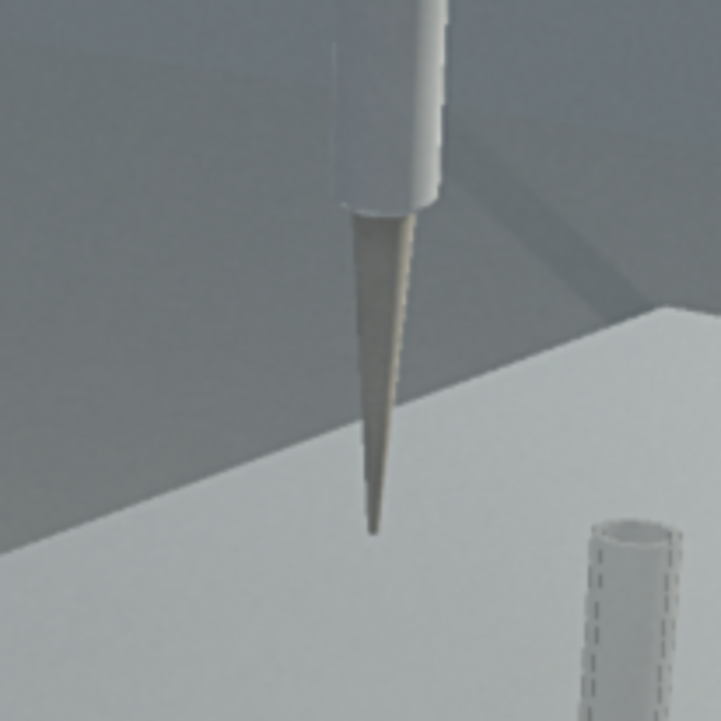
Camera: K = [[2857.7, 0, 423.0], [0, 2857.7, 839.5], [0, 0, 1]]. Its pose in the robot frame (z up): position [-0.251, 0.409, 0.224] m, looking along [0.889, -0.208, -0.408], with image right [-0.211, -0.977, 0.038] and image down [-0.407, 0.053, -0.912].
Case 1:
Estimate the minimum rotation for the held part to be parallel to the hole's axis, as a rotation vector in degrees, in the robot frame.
[3, 12, 0]

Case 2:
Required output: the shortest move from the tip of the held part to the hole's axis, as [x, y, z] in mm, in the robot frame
[-2.5, -31.8, 0.0]

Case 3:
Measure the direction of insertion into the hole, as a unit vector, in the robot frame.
[0.00, 0.00, -1.00]

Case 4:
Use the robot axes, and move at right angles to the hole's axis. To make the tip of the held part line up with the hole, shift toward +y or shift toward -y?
-y

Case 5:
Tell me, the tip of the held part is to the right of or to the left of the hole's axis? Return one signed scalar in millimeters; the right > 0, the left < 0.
-31.4

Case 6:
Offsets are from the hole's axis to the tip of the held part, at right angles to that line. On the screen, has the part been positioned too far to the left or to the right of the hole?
It has been positioned too far to the left.

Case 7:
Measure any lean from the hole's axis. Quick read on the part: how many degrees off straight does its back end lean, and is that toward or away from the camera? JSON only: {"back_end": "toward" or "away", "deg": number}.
{"back_end": "toward", "deg": 12}

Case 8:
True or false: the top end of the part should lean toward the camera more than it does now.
False

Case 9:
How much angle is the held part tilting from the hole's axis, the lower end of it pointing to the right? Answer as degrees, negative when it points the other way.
-1

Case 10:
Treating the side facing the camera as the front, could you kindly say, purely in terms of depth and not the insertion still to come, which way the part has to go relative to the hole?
Toward the back

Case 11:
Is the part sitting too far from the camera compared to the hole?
No

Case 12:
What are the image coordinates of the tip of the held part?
(373, 531)

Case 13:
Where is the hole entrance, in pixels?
(636, 532)

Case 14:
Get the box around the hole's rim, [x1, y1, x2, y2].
[602, 522, 671, 543]

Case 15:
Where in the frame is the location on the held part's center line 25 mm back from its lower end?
(379, 340)

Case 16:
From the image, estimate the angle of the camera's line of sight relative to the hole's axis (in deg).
72

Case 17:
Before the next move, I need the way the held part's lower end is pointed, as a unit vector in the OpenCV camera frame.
[-0.04, 0.80, 0.59]

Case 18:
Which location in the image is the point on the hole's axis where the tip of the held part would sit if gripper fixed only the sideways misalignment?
(637, 530)

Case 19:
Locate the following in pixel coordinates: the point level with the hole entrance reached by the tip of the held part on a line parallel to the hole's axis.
(373, 534)
